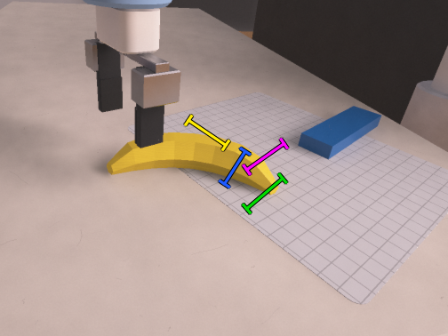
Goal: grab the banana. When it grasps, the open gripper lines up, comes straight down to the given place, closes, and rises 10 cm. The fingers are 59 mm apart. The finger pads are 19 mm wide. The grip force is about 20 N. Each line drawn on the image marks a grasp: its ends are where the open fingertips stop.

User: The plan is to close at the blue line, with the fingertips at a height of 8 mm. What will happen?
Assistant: It's held firmly, and lifts cleanly.
